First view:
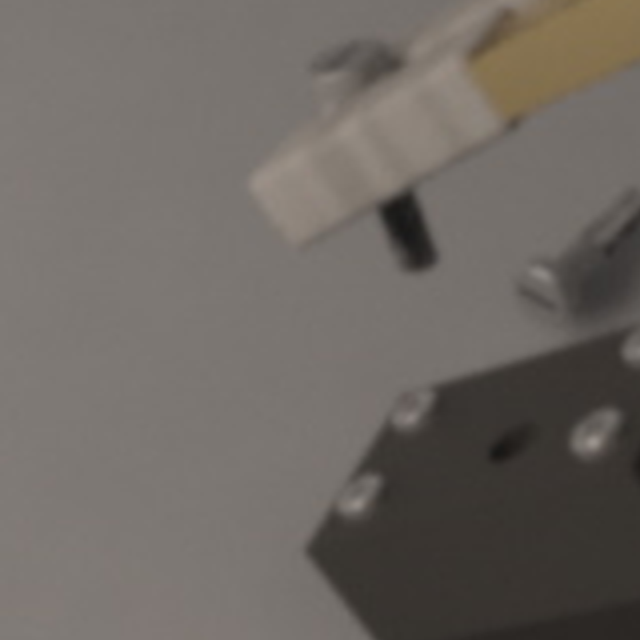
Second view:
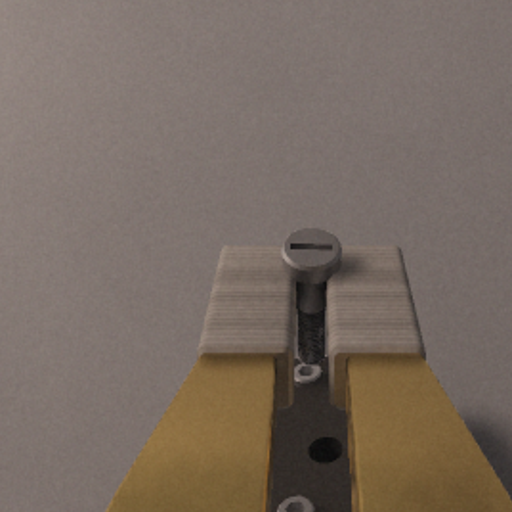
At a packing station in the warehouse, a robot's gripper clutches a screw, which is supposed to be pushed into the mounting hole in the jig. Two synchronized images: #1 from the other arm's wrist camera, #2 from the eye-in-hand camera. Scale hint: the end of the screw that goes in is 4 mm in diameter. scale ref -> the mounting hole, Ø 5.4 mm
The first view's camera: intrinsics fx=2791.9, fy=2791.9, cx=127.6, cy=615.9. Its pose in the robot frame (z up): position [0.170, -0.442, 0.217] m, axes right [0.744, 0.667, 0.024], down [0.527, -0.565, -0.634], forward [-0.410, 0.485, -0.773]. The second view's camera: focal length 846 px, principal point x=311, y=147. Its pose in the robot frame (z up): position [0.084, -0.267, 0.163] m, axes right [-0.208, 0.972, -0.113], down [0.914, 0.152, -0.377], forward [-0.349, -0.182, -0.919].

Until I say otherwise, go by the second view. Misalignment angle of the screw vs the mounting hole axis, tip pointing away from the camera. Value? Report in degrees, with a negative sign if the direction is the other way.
14
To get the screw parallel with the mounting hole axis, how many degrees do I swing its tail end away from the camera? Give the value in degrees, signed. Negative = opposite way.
14
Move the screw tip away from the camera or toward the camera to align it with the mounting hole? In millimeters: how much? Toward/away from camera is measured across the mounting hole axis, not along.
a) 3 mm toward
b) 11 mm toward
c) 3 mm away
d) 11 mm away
c
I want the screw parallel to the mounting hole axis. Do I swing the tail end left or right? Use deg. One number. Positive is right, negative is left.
-5
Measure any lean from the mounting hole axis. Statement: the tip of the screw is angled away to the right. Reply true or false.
false
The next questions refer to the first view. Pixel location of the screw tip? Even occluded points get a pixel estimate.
x=419, y=265
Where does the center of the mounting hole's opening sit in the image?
x=512, y=442
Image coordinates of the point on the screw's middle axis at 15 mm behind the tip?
x=365, y=117
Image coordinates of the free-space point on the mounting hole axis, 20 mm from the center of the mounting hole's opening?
x=395, y=280
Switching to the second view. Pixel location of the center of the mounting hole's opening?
x=325, y=449
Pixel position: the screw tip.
x=311, y=355
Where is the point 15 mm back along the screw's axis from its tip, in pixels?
x=311, y=279
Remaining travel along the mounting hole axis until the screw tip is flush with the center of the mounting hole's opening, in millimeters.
21 mm
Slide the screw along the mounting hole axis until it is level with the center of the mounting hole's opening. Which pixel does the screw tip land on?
x=326, y=465
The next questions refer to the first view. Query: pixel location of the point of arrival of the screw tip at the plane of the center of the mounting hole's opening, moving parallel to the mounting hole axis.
x=540, y=433
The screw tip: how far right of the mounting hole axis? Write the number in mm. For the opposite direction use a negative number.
3
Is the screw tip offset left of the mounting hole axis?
No
